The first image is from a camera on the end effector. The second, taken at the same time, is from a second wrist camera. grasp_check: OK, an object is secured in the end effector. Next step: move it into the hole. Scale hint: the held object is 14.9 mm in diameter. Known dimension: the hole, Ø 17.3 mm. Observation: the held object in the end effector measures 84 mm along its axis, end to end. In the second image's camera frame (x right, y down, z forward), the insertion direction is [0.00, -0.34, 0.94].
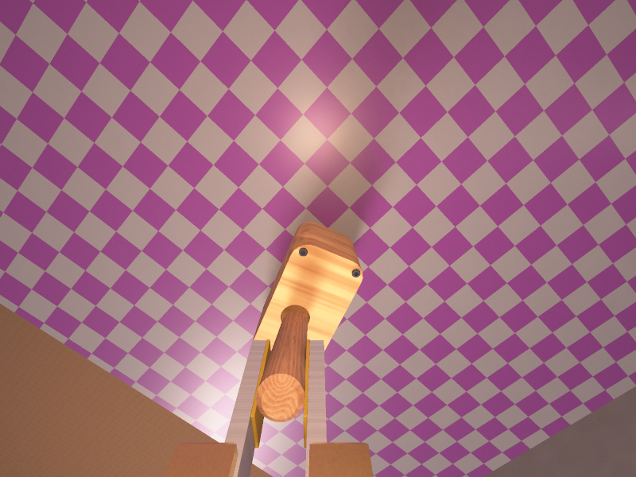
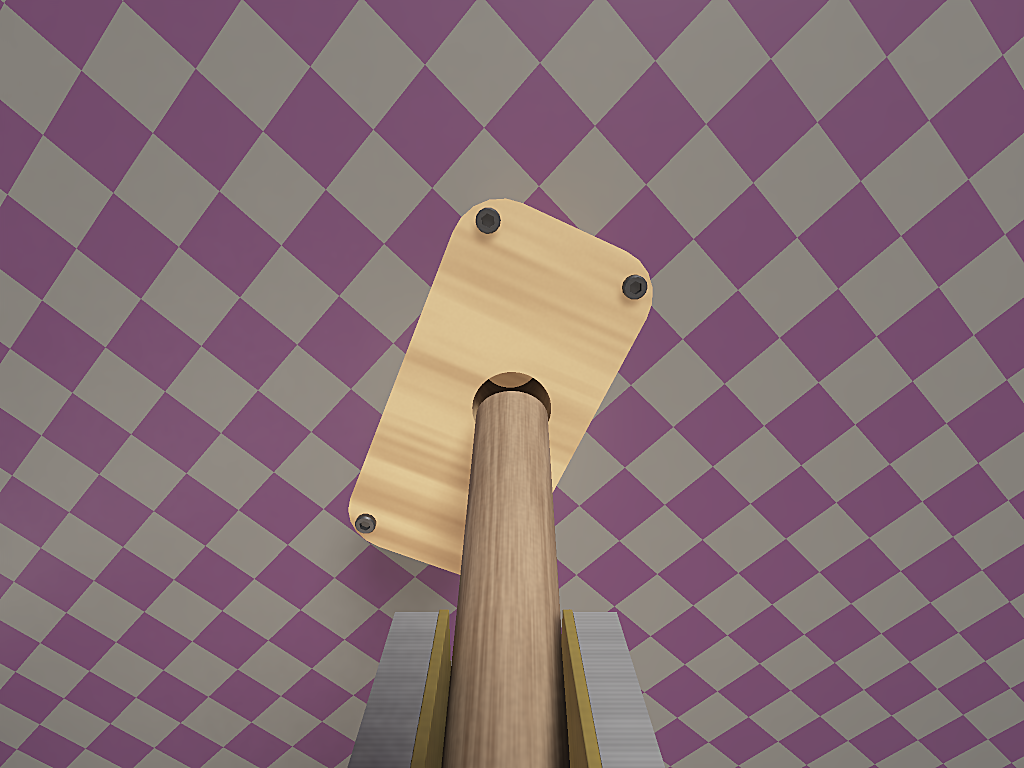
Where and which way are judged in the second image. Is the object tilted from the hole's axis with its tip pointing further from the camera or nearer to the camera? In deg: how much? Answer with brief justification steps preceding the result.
Tip at [511, 411]
50 mm back along its center line: [507, 669]
If it were straight, that would be at [517, 583]
The difference has a component of 103.4 px further from the camera
At about 6.24 px/mm, that's 103.4 / 6.24 = 16.6 mm
Its rear end leans asin(16.6 / 50) = 19° that way, so its tip points nearer to the camera
Answer: nearer, 19 degrees
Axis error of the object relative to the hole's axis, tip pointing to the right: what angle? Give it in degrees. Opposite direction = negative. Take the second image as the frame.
+2
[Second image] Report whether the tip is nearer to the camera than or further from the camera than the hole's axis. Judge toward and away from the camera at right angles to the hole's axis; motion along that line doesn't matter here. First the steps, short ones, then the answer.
The second image: tip at [511, 411], hole at [511, 409]
The first image: tip at [294, 323], hole at [295, 317]
Let g be the gap along the axis, d the offset away from the second image's camera, and s the offset to the right in the second image
s ≈ 0.0 mm
In the second image it looks 0.5 mm out along the axis: 0.39 g + 0.92 d = 0.5
In the first image it looks 3.1 mm out along the axis: 0.56 g - 0.82 d + 0.14 s = 3.1
Solving: g = 3.9 mm, d = -1.1 mm
Answer: nearer
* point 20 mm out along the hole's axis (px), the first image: [292, 339]
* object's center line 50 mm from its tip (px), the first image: [288, 357]
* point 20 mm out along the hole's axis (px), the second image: [513, 452]
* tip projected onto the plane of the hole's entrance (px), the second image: [511, 404]
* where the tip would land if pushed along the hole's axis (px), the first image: [295, 319]
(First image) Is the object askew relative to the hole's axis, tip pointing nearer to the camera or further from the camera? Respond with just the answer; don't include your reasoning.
further
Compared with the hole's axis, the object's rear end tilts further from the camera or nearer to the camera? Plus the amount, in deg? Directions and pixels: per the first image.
nearer, 19 degrees
